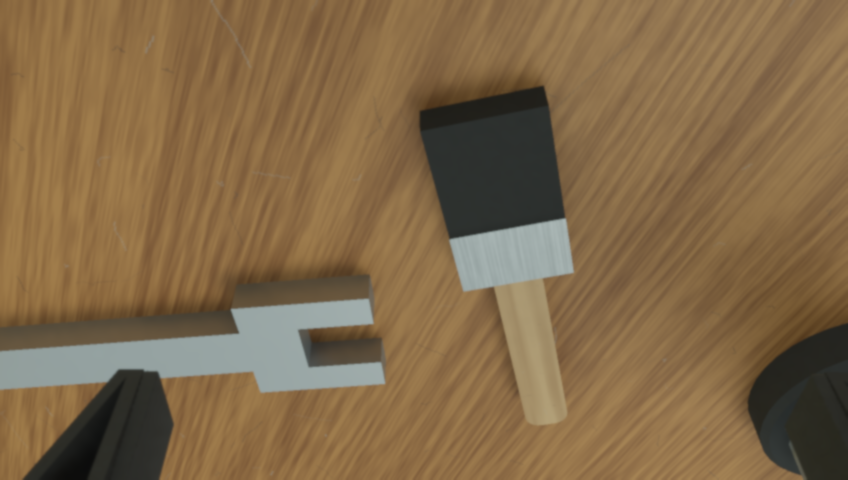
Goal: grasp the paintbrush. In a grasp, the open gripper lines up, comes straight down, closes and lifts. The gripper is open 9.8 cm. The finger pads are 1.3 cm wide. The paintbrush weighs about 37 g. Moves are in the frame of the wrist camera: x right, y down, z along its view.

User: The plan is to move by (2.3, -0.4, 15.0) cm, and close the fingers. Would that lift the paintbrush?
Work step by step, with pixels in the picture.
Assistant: Open fingertips: (374, 299) and (660, 300)
Their height above the table: 3.0 cm
Way in: clear.
Between the pads: nothing. They close 1.7 cm short of it.
Answer: No.

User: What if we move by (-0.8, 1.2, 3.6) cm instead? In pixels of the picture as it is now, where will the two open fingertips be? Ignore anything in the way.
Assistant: (183, 423) and (674, 424)

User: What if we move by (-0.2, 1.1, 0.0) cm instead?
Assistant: (153, 467) and (782, 468)

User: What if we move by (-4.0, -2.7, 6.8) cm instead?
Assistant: (90, 229) and (501, 233)
